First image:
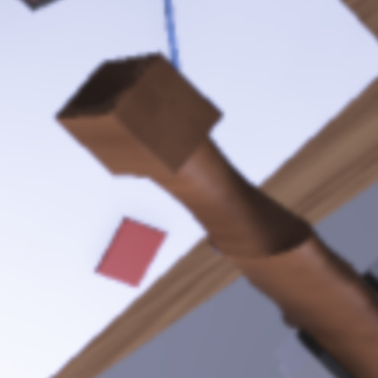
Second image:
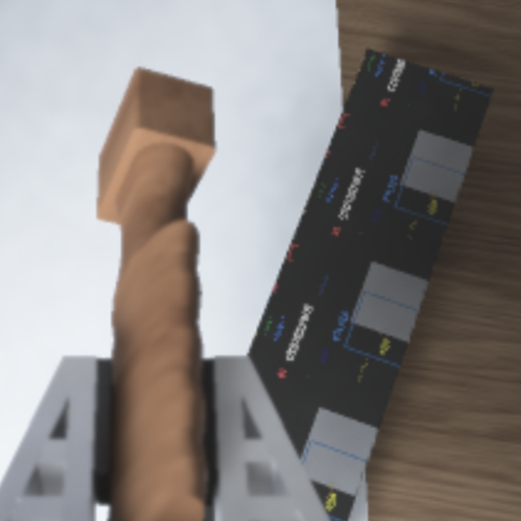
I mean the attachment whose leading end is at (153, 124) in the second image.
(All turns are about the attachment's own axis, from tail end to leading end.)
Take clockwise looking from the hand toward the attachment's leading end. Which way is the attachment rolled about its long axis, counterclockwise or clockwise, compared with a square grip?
clockwise

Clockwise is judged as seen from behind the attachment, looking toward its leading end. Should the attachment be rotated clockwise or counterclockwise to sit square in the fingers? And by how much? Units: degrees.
19° counterclockwise

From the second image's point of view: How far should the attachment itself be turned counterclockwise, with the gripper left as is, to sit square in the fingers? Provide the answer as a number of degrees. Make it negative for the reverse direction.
19
